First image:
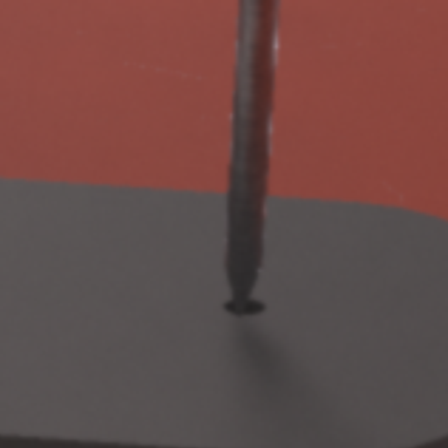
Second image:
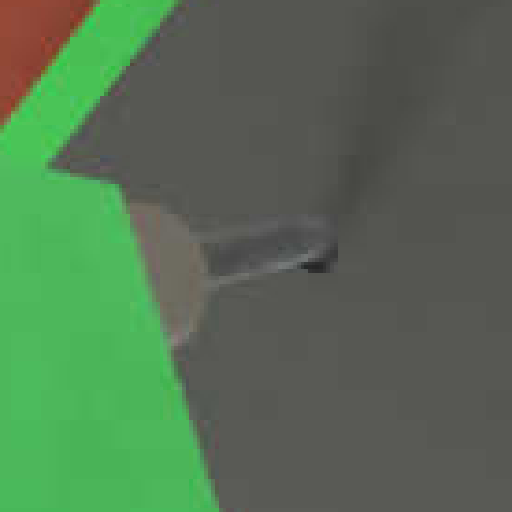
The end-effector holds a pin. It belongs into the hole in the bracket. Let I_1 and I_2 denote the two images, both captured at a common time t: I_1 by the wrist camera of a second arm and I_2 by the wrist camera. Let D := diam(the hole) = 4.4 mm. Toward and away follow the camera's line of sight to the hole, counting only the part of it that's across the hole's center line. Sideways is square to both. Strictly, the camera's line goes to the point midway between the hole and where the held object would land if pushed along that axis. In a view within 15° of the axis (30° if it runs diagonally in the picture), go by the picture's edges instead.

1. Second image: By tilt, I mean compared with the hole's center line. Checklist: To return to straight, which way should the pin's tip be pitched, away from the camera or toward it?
The tip should be pitched 4° toward the camera.
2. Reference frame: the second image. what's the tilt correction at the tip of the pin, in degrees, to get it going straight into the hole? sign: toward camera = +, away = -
+4°
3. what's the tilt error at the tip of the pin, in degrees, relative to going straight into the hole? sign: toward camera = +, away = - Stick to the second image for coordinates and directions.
-4°
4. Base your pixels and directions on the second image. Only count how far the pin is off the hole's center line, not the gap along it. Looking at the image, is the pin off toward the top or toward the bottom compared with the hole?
It's off toward the top of the image.
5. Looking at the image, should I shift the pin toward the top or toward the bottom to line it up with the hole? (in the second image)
Shift it toward the bottom of the image.
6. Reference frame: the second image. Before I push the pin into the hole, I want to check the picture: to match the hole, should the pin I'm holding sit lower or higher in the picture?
lower
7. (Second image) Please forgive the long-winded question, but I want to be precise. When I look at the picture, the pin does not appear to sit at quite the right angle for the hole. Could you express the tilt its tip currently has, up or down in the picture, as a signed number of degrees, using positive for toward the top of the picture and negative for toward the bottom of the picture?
-4°
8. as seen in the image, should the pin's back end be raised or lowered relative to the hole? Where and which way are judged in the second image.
it should be lowered.
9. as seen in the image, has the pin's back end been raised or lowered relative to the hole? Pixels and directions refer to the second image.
it's been raised.
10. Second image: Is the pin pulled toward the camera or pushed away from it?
pulled
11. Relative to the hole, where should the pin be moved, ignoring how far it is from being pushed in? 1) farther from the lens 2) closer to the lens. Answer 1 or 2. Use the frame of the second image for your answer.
1
